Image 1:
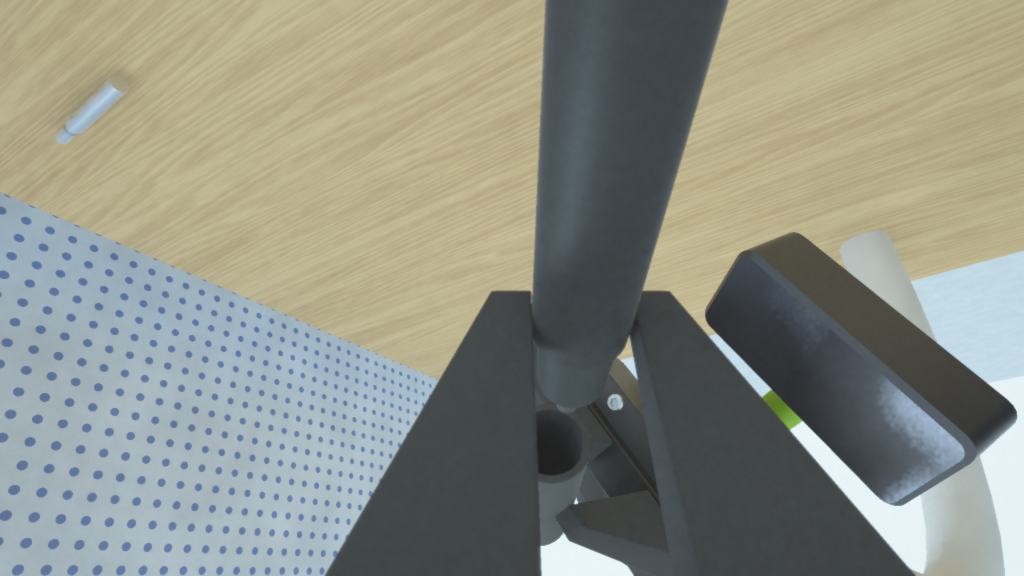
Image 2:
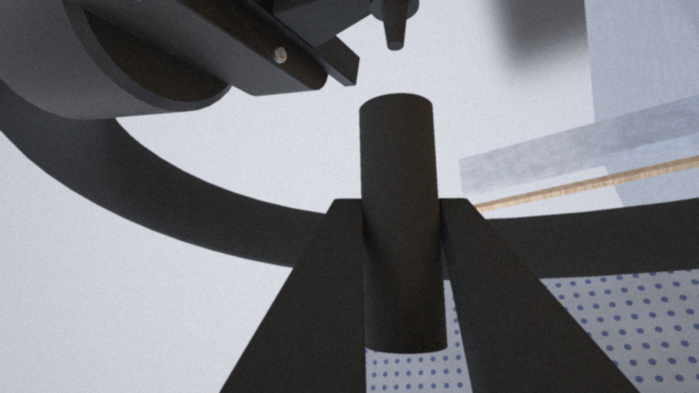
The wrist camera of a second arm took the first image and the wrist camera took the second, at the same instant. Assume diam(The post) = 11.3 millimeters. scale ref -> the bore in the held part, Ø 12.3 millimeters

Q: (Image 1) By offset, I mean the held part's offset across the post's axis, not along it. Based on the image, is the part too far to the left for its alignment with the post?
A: Yes
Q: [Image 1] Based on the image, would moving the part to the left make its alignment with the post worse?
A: Yes
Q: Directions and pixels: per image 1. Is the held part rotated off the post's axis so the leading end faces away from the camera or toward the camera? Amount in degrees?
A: toward, 1°
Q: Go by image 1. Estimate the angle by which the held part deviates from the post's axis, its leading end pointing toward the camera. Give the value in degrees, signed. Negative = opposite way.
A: 1
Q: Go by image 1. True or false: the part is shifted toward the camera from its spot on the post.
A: True
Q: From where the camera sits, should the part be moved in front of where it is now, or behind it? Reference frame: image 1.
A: behind
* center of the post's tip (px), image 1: (566, 403)
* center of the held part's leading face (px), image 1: (549, 441)
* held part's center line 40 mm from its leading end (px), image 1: (539, 506)
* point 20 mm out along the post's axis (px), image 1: (559, 450)
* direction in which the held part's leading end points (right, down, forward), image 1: [0.01, -0.59, -0.80]
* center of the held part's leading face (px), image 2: (395, 108)
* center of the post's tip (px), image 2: (395, 46)
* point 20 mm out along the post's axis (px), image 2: (397, 140)
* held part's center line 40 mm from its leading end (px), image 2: (404, 311)
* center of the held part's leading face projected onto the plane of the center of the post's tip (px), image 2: (394, 53)
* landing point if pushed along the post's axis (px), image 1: (553, 411)
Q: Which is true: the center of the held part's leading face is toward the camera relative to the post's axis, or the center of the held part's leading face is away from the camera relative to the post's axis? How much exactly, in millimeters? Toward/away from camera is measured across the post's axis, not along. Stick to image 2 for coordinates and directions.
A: away, 2.6 mm
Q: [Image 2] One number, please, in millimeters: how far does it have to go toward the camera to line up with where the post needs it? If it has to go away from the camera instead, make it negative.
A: +2.6 mm
